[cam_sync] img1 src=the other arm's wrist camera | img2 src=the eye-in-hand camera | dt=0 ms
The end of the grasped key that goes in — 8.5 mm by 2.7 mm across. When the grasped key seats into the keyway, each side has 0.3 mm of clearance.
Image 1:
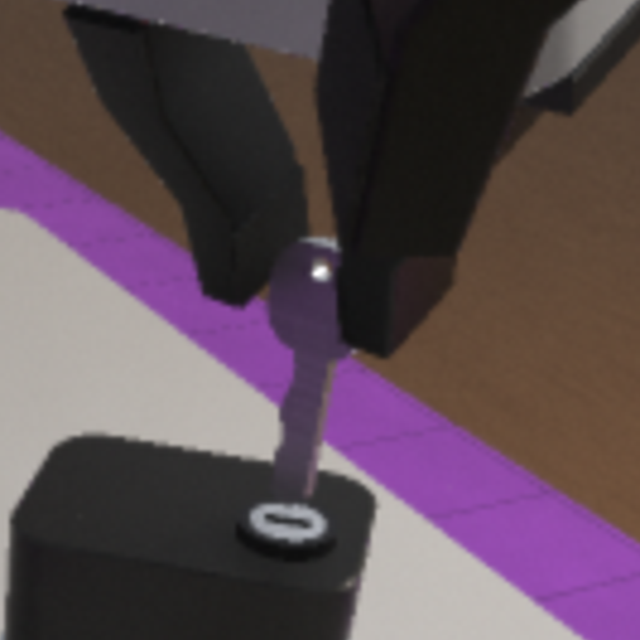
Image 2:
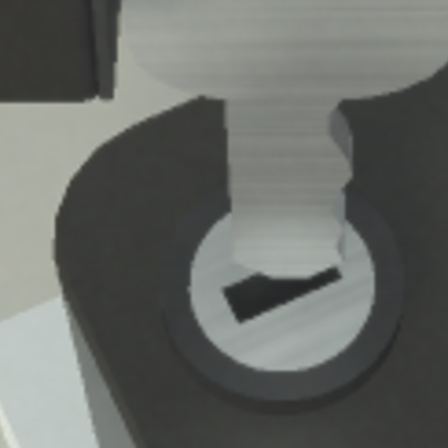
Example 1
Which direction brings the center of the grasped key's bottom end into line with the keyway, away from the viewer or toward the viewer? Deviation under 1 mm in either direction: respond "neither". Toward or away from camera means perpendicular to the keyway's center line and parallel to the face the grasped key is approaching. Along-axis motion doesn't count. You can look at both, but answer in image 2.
neither
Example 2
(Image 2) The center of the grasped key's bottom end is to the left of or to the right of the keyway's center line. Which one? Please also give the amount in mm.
right, 1 mm
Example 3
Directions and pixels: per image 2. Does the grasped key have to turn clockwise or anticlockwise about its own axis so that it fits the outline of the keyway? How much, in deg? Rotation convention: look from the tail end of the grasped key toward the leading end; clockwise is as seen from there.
anticlockwise, 25°
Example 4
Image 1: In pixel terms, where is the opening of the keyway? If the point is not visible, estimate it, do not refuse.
(287,521)
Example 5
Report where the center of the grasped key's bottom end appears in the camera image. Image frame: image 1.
(287,503)
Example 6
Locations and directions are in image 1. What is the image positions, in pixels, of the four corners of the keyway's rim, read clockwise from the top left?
(265,513), (312,521), (310,529), (263,521)
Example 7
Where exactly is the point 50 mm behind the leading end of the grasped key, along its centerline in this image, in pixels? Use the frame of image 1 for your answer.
(331,245)
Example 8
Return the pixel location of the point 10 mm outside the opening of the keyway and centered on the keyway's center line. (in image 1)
(295,474)
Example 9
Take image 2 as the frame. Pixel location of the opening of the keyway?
(282,283)
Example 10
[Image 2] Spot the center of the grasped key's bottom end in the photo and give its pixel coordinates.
(290,261)
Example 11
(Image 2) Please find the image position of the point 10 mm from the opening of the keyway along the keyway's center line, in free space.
(282,231)
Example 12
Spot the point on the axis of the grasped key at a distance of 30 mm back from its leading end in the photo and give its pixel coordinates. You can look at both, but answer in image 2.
(291,75)
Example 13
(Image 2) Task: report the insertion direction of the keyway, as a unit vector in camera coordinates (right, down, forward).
[0.04, 0.19, 0.98]
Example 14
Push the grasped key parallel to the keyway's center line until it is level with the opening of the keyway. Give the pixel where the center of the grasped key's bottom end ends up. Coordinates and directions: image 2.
(289,280)
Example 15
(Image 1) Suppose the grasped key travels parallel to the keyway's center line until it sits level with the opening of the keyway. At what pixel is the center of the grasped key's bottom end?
(284,520)
